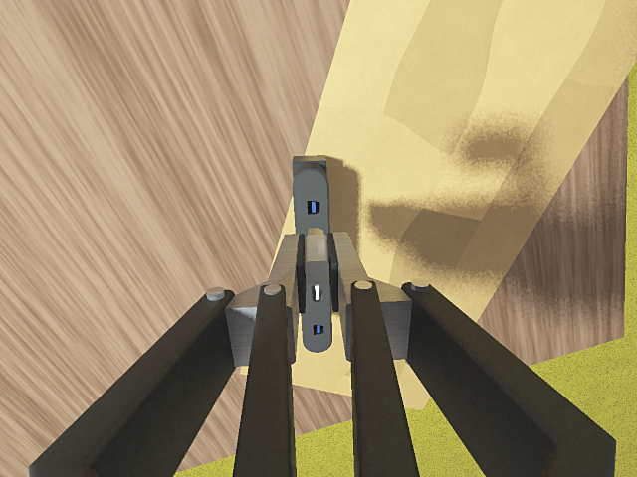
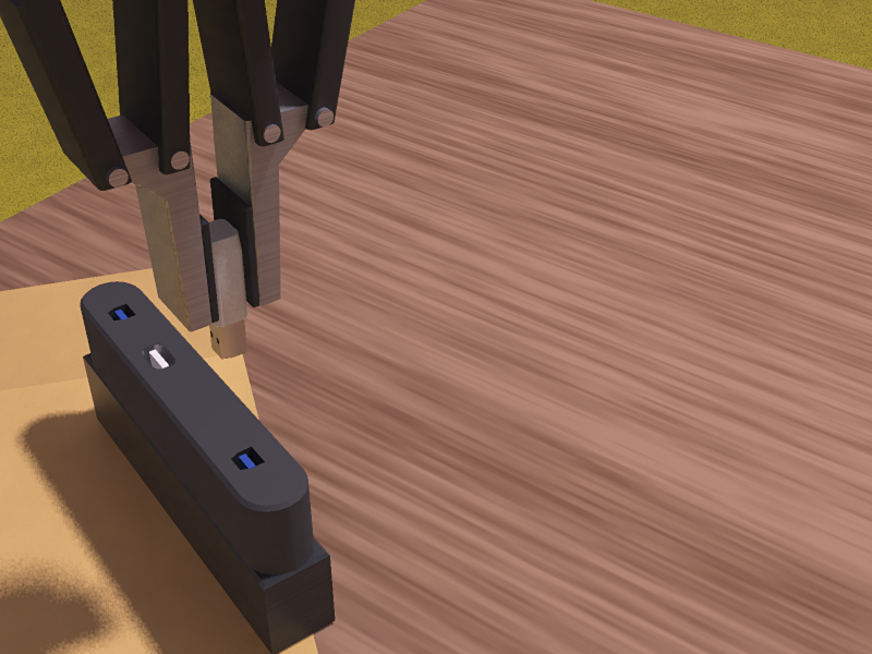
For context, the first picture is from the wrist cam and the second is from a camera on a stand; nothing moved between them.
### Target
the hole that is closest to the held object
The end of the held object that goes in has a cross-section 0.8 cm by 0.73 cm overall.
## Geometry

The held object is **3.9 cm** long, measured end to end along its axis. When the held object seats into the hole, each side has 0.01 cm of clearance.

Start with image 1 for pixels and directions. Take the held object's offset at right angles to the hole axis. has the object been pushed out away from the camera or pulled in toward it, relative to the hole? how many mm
pushed out away from the camera, 3 mm
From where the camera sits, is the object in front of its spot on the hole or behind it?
behind
